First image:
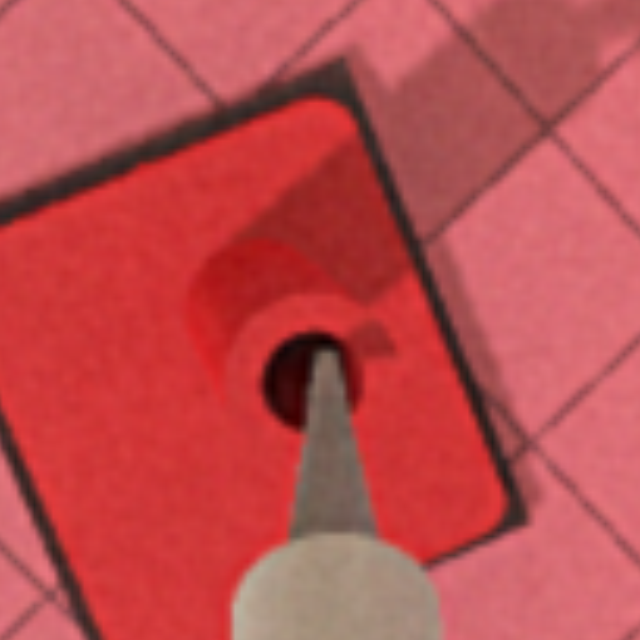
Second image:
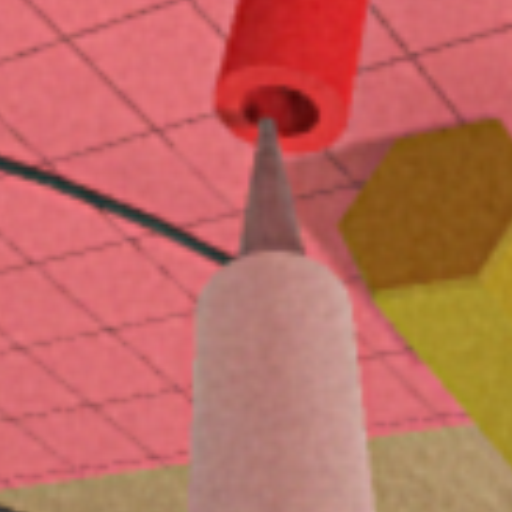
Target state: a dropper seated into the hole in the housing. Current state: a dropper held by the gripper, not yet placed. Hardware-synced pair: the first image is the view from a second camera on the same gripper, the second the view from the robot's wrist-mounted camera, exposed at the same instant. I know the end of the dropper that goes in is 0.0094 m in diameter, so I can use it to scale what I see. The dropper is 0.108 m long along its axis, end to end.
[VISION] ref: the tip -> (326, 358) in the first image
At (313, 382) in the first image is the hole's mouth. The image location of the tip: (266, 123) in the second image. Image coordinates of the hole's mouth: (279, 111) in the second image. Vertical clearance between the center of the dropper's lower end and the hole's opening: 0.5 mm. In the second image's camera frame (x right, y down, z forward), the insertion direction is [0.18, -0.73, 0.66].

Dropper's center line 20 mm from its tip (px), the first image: (331, 481)
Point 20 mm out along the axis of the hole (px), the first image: (347, 426)
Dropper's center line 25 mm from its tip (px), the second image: (271, 241)
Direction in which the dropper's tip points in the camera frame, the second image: [0.00, -0.45, 0.89]
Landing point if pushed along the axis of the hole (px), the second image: (267, 120)
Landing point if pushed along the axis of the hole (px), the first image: (325, 357)
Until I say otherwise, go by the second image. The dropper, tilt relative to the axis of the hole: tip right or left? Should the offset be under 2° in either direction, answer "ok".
Left
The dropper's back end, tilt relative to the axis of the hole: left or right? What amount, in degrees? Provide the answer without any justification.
8° right
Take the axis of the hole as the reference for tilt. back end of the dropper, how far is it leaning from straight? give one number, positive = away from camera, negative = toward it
-22°
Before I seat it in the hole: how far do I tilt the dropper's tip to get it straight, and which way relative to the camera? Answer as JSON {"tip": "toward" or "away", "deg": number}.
{"tip": "toward", "deg": 22}
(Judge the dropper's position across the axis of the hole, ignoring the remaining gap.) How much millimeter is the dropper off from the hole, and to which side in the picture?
1.3 mm to the left
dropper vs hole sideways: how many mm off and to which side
1.3 mm, left
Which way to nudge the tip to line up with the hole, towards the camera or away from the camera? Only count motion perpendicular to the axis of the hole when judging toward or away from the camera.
Towards
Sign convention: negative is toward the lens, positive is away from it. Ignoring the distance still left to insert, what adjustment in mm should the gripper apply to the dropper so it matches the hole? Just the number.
-2.4
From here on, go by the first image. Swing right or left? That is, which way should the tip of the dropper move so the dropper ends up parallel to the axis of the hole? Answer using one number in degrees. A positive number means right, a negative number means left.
-7
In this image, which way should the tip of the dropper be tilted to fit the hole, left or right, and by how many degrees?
Left, 7 degrees
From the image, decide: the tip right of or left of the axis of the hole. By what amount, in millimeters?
1.2 mm right
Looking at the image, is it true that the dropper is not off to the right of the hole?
No
